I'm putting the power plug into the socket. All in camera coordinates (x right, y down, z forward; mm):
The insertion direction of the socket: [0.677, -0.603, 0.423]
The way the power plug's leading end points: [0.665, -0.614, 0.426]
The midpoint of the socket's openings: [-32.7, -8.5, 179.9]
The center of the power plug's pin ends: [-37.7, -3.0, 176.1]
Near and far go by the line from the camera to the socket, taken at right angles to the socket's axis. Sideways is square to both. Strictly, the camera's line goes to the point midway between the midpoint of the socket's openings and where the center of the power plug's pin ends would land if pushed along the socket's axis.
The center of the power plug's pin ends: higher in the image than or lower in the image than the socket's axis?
Lower
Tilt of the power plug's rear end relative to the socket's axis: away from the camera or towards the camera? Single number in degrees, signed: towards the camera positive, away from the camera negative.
0
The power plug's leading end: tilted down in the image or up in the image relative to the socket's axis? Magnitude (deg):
1° up
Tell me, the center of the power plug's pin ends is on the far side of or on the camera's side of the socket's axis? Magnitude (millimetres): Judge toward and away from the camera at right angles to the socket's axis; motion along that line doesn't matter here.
0.5 mm to the camera's side
